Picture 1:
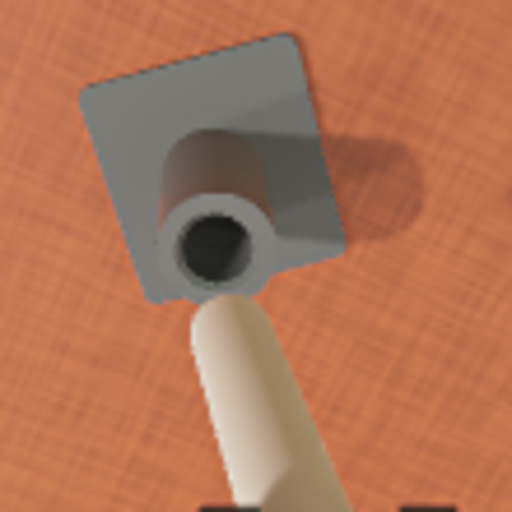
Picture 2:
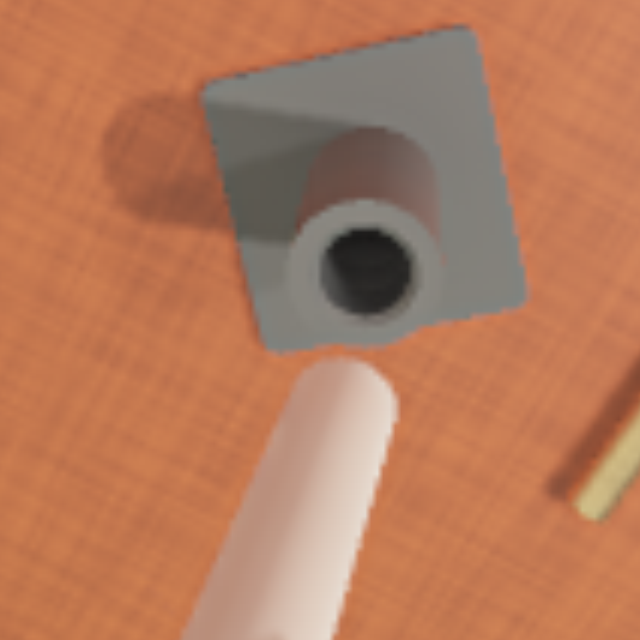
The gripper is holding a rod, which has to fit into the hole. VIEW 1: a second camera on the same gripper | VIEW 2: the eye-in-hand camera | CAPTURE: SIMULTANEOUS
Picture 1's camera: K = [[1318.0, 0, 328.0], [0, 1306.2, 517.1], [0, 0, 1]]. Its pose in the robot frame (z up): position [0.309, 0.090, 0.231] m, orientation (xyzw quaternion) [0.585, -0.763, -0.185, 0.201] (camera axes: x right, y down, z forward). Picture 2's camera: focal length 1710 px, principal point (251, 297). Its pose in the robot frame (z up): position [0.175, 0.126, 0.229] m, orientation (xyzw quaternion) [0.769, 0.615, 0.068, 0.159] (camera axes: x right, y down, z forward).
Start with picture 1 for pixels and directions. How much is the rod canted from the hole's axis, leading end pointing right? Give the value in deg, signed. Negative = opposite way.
-6
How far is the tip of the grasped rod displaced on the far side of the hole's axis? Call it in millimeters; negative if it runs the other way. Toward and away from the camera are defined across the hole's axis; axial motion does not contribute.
-1.9
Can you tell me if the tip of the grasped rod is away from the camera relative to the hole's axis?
No
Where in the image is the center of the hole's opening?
(217, 251)
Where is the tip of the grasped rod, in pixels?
(230, 333)
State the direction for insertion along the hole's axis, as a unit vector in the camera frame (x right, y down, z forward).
[-0.09, -0.52, 0.85]
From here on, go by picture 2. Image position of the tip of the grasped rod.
(342, 407)
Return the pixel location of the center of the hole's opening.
(364, 275)
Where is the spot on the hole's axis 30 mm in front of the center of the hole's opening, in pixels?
(356, 364)
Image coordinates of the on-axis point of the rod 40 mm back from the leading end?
(270, 604)
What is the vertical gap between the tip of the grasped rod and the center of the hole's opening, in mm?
37.3 mm
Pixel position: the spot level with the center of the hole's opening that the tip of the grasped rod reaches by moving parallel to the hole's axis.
(355, 289)
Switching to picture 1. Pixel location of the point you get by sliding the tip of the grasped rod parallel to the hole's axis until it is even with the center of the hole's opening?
(224, 240)
